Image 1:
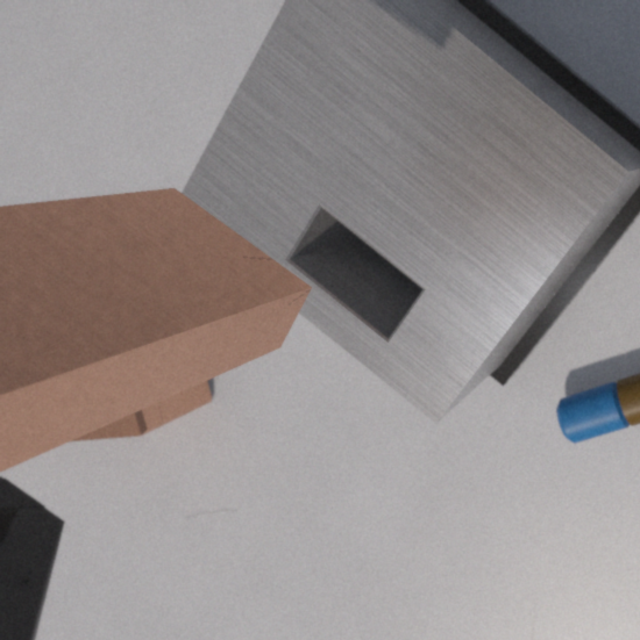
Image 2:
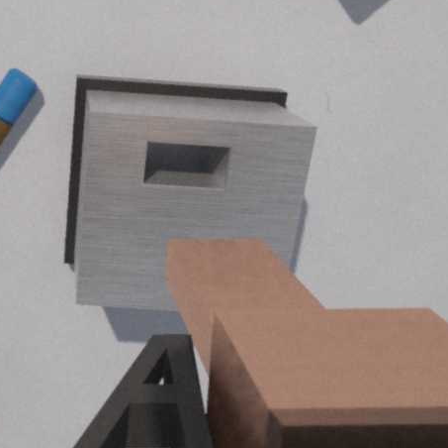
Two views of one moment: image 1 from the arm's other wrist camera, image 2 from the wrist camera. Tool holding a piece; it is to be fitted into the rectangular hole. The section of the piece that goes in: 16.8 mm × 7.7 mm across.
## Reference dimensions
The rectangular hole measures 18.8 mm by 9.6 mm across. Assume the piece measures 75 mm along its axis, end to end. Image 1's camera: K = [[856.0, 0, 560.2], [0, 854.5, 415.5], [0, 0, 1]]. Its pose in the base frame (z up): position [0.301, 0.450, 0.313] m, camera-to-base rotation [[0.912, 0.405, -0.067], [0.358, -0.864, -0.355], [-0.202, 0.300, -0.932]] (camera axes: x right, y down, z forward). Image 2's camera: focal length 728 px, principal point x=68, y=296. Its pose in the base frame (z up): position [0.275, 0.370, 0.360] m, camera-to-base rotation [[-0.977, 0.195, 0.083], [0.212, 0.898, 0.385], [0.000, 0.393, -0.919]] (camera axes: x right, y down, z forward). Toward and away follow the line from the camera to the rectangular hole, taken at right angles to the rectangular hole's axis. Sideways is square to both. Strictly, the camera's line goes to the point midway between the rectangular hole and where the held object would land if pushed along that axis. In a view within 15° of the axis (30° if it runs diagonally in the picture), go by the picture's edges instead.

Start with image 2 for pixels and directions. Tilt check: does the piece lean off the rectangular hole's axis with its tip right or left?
left
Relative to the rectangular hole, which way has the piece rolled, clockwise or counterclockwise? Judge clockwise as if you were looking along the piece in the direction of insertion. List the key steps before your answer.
Across its tip, its midline runs from x=166, y=259 to x=258, y=259
Matched to the rectangular hole, that would run from x=167, y=256 to x=258, y=262
So it's rolled about 4° counterclockwise
So: counterclockwise
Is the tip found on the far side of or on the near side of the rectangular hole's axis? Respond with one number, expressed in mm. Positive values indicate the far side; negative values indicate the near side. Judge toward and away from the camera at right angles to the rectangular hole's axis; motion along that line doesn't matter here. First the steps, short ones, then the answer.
Image 2: tip at x=212, y=259, rectangular hole at x=186, y=166
Image 1: tip at x=228, y=269, rectangular hole at x=354, y=274
Let g be the gap along the axis, d the offset away from image 2's camera, and s the offset to the right in image 2
s ≈ -4.8 mm
In image 2 it looks 16.8 mm out along the axis: 0.27 g + 0.96 d + 0.05 s = 16.8
In image 1 it looks 11.5 mm out along the axis: 0.44 g - 0.31 d + 0.84 s = 11.5
Solving: g = 39.9 mm, d = 6.5 mm
So: 6.5
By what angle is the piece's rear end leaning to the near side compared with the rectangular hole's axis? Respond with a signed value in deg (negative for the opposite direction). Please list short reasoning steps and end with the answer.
If it were straight, the piece would be seen about 23° from end-on
It's seen about 22° from end-on
Its rear end leans 23 - 22 = 1° to the near side, so its tip points to the far side
So: 1
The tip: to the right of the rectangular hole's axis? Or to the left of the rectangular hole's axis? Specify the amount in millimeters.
4.8 mm left
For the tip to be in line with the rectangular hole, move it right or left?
right
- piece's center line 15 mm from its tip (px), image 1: x=122, y=296
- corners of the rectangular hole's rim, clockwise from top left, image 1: x=320, y=207, x=422, y=289, x=387, y=339, x=288, y=259
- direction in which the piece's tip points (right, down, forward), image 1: [0.24, -0.31, 0.92]
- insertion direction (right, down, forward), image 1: [0.20, -0.30, 0.93]
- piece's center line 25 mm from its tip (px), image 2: x=247, y=311
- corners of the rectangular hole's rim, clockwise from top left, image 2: x=147, y=142, x=230, y=147, x=224, y=189, x=143, y=183
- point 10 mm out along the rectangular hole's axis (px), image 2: x=193, y=176
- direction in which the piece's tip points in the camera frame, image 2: [-0.02, -0.36, 0.93]
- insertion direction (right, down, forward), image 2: [0.00, -0.39, 0.92]
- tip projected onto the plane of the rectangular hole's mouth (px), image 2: x=181, y=200
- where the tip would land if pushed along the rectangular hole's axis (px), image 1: x=383, y=230
